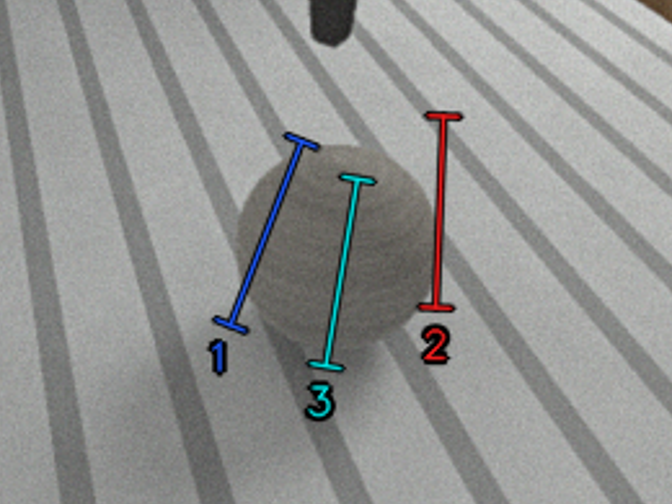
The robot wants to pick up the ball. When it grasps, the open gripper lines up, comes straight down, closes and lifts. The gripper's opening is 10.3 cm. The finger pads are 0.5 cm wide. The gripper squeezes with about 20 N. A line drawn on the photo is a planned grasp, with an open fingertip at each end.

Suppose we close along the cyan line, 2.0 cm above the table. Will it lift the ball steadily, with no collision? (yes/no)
yes
